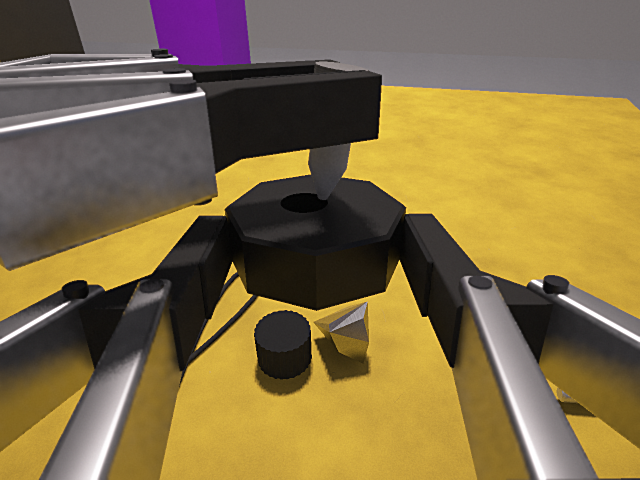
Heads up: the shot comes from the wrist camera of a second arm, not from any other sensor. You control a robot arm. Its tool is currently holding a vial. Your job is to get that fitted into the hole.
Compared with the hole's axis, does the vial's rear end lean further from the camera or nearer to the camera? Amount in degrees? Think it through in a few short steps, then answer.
If it were straight, the vial would be seen about 66° from end-on
It's seen about 67° from end-on
Its rear end leans 67 - 66 = 1° further from the camera, so its tip points nearer to the camera
Final answer: 1° further
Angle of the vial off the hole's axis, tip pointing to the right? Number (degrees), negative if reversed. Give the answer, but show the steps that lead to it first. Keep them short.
Tip at (322, 197)
30 mm back along its center line: (337, 96)
If it were straight, that would be at (322, 95)
The difference has a component of 15.2 px to the right
At about 3.72 px/mm, that's 15.2 / 3.72 = 4.1 mm
Its rear end leans asin(4.1 / 30) = 8° that way, so its tip points to the left
Final answer: -8
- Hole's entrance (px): (304, 202)
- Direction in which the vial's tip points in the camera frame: [-0.13, 0.87, 0.47]
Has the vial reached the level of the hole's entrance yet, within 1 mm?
Yes
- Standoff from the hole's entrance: 0.3 mm
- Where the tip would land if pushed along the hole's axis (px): (322, 198)
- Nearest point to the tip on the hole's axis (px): (304, 201)
